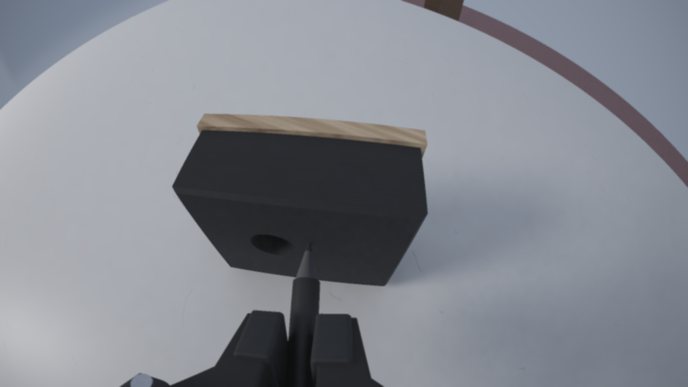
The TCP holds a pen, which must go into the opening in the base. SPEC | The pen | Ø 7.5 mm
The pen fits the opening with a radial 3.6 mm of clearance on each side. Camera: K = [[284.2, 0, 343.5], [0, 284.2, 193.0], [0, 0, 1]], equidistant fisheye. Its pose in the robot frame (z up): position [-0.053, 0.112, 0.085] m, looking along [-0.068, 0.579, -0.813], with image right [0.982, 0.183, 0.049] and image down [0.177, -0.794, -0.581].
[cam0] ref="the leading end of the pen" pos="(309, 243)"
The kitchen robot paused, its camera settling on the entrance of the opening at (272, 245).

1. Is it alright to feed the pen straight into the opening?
Not yet. Tilt the pen's rear end 4° left and 5° to the far side, pivoting on its leading end. Shift the pen 10.9 mm left and 7.8 mm to the far side. Then slide it straight in.
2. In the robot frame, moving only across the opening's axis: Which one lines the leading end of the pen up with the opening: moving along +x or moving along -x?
-x
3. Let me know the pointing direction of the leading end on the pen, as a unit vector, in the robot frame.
[-0.18, 0.98, -0.07]
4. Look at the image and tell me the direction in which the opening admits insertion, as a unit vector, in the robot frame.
[-0.10, 1.00, 0.00]
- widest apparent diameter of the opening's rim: 46 px
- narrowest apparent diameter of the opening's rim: 18 px
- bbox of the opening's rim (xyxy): [250, 234, 295, 255]
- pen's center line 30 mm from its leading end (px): (302, 345)
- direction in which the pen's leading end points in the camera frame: [0.00, -0.77, 0.64]
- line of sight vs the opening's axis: 67°
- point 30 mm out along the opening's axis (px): (253, 339)
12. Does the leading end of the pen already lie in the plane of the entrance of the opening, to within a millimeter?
yes
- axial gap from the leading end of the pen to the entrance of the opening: 0.2 mm
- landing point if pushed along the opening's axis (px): (309, 242)
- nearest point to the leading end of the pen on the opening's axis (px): (272, 246)
